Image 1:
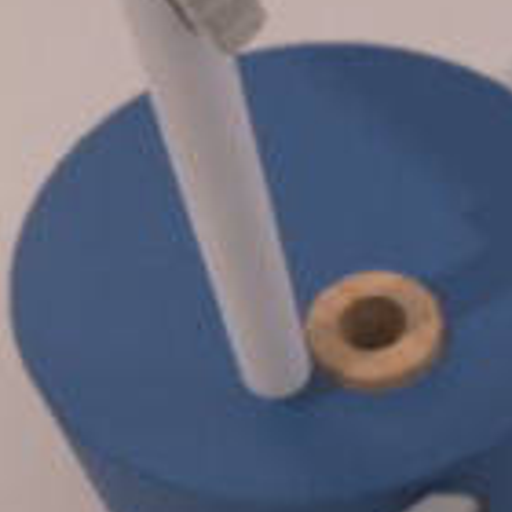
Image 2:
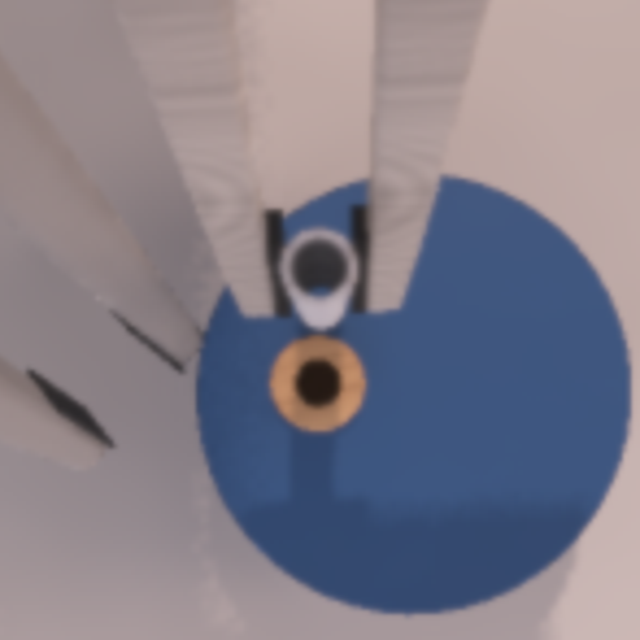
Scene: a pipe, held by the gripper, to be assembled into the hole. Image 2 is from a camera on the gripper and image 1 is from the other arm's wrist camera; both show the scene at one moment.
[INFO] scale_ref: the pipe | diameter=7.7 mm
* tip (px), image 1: (276, 369)
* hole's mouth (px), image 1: (372, 322)
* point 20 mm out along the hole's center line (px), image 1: (354, 212)
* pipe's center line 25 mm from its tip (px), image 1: (235, 228)
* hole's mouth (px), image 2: (317, 383)
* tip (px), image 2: (321, 305)
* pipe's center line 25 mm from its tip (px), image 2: (320, 298)
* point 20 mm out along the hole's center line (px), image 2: (317, 385)
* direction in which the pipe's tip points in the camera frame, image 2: [-0.03, -0.18, 0.98]
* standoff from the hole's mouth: 1 mm
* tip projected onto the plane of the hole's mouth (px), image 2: (321, 305)
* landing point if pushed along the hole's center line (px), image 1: (278, 376)
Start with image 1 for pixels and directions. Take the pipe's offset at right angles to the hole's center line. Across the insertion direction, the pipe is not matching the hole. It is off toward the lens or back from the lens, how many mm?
Toward the lens, 5 mm.
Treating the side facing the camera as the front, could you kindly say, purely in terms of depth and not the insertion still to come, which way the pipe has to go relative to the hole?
Toward the back
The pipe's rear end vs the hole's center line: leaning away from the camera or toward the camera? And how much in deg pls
0 degrees
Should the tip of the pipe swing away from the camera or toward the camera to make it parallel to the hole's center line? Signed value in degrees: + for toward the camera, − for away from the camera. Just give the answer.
0
